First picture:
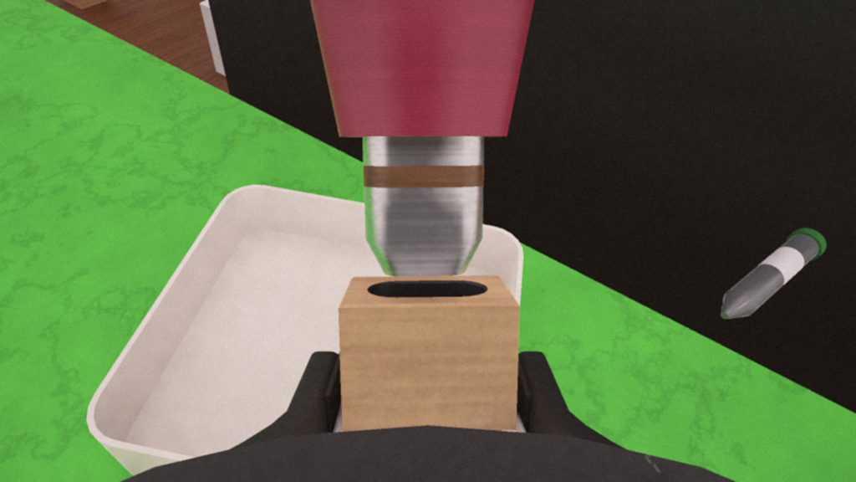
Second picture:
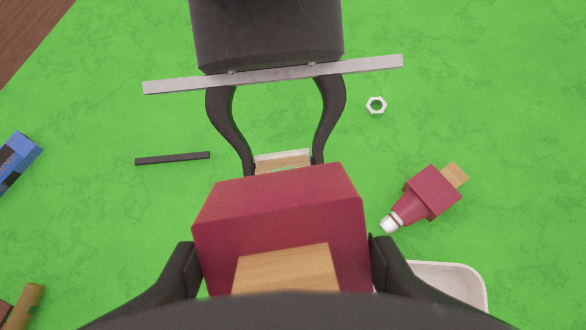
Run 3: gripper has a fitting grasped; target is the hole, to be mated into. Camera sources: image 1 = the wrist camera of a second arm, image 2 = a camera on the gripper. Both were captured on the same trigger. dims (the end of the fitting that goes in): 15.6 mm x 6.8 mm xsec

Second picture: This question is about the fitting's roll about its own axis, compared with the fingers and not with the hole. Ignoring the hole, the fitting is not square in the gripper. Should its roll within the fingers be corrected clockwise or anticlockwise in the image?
Clockwise
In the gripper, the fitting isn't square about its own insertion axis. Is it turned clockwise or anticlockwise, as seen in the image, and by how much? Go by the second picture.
anticlockwise, 9°
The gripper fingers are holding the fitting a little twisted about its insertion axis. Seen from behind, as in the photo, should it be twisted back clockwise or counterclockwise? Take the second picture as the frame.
Clockwise
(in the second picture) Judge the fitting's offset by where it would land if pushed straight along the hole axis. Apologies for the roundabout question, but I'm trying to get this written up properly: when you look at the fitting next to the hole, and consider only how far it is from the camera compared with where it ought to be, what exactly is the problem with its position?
It's too close to the camera
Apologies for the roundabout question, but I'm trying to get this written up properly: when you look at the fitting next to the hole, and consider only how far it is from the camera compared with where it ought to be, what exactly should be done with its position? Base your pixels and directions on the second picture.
Move it farther from the camera
